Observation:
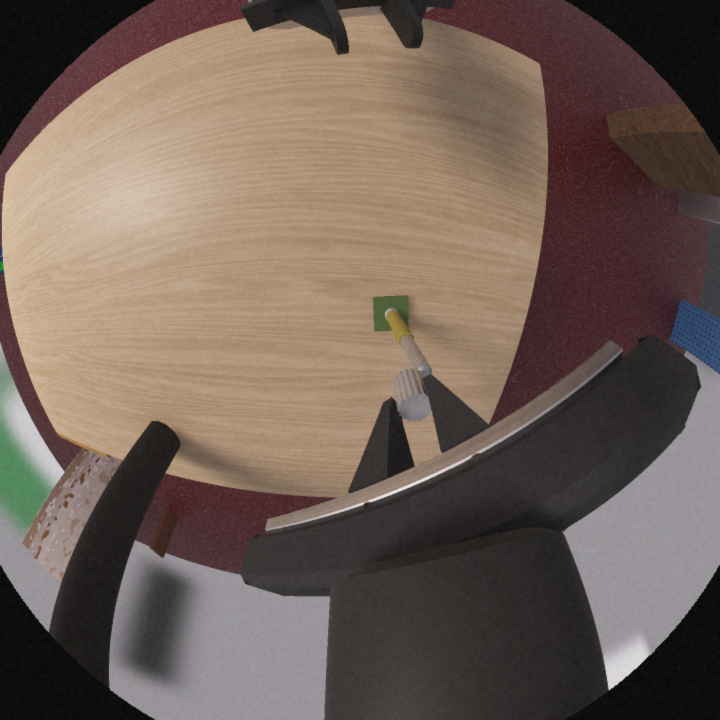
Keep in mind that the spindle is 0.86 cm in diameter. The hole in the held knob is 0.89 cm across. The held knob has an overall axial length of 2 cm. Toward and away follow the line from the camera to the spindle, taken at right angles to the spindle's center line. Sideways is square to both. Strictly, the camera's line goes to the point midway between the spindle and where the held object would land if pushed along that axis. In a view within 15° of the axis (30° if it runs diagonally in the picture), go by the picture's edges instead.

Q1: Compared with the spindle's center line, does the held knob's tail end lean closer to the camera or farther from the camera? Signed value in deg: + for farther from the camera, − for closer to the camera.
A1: +0.6
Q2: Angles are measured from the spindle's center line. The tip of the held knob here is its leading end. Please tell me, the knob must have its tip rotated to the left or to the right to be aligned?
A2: To the left.
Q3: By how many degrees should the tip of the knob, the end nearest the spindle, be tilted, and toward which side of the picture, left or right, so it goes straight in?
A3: 4.3° to the left
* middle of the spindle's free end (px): [424, 374]
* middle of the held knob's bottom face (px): [409, 381]
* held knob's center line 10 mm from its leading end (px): [412, 394]
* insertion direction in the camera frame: [-0.06, -0.45, 0.89]
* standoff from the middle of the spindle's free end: 5.2 mm
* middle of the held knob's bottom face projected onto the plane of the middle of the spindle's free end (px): [406, 376]
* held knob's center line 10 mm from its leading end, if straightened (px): [413, 393]
